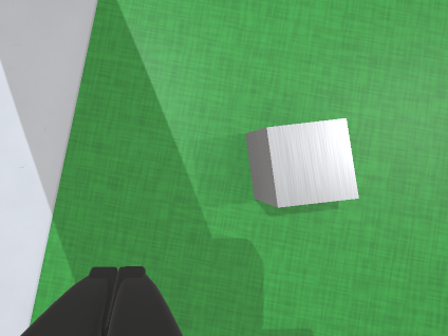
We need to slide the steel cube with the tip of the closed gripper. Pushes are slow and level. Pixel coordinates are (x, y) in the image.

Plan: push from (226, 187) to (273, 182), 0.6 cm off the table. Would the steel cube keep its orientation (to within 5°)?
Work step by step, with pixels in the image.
In the image, it goes mostly right.
The center of mass is at (295, 162). Projected to the push's height, it's at (285, 162).
The push's line passes below the center of mass.
Pushing right, below the center of mass, turns it counterclockwise.
Answer: No
